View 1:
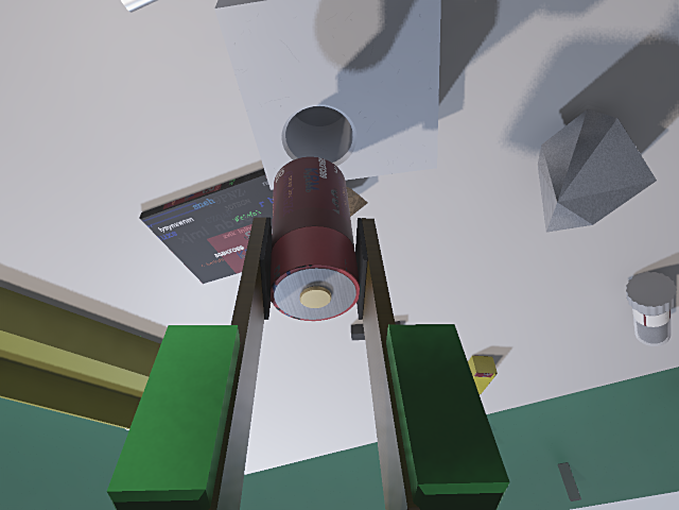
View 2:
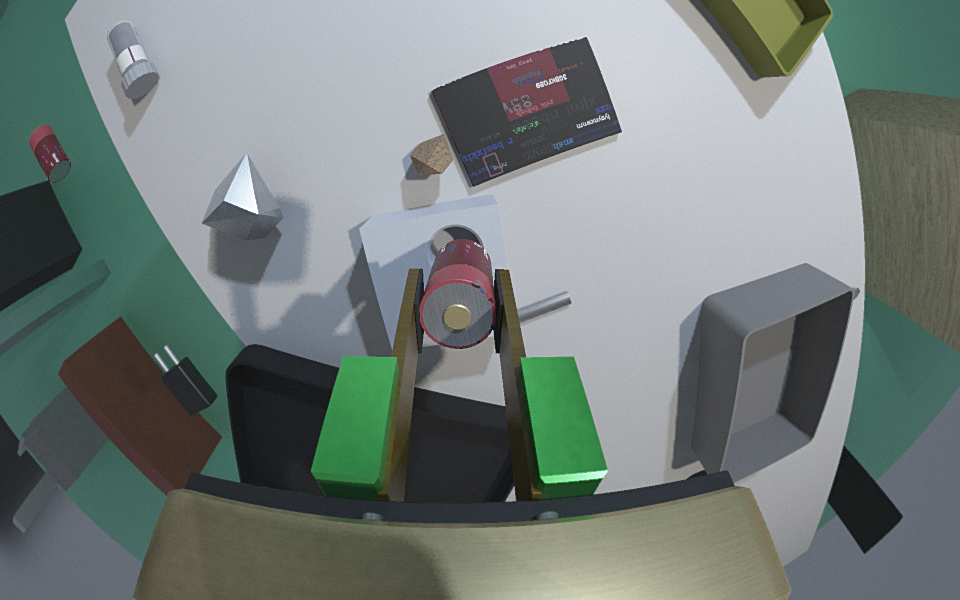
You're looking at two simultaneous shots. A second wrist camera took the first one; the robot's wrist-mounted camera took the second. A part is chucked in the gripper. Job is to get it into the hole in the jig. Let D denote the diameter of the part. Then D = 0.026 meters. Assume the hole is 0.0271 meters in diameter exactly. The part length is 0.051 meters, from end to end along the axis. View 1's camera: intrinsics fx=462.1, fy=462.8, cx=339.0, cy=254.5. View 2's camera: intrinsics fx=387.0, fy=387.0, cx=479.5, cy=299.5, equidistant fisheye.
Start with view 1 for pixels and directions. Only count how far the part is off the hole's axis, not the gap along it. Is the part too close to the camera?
No.

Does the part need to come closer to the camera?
Yes.

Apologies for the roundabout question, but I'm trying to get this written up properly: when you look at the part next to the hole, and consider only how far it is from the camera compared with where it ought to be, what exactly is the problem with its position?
It's too far from the camera

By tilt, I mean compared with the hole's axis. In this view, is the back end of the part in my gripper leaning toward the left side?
No

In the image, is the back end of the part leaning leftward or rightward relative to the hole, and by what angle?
Rightward, 2°

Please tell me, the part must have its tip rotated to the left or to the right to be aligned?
To the right.

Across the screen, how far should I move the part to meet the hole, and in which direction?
3.5 mm to the right

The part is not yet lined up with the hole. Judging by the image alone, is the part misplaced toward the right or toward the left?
Toward the left
